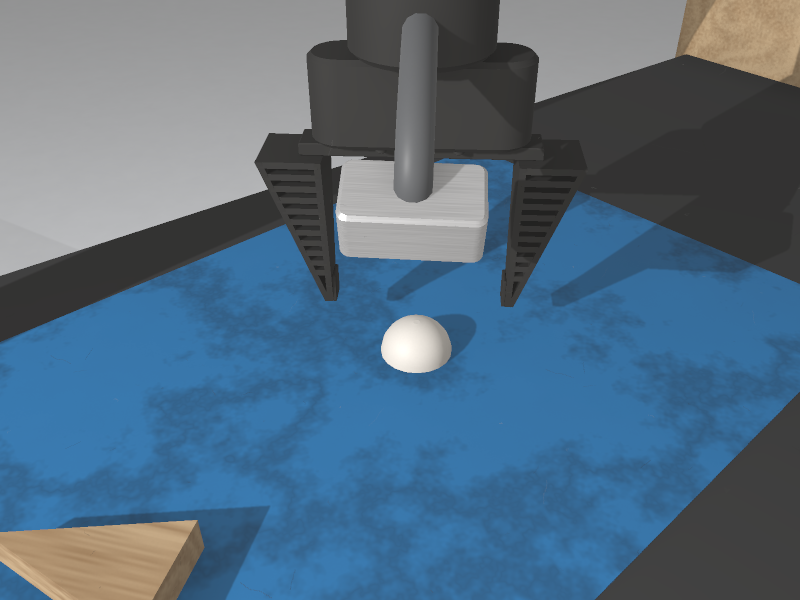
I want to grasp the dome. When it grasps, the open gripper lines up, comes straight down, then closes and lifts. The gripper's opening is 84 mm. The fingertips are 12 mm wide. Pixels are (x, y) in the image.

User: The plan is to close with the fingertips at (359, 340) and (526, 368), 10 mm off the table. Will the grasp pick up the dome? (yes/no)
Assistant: no
